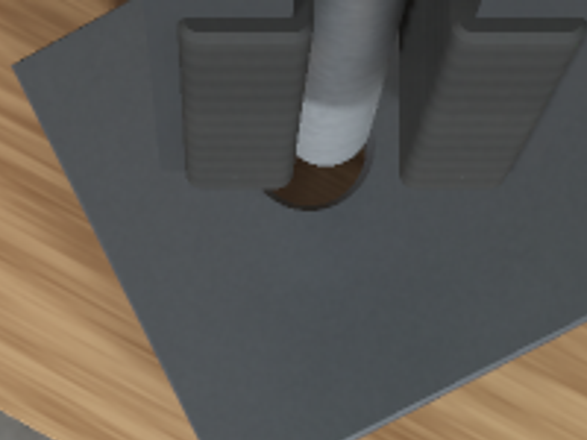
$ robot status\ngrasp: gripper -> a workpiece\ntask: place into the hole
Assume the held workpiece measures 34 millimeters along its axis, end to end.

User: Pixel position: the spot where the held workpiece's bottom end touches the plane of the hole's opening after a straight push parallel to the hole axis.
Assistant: x=325, y=152
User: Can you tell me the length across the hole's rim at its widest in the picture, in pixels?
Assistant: 113 px
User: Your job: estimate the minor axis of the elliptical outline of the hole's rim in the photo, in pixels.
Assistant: 108 px
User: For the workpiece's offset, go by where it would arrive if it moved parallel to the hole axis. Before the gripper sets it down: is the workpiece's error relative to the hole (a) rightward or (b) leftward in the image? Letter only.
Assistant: a
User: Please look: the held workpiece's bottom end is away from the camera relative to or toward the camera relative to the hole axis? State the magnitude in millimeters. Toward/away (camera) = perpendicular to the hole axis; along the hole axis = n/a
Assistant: Toward, 0.7 mm
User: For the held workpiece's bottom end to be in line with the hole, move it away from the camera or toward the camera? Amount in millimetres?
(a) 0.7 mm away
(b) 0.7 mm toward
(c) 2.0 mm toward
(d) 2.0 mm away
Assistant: a
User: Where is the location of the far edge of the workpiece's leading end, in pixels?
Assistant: x=326, y=74
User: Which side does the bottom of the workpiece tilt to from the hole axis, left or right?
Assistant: Left
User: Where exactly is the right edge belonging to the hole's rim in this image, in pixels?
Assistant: x=366, y=144
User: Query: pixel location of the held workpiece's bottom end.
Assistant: x=325, y=120
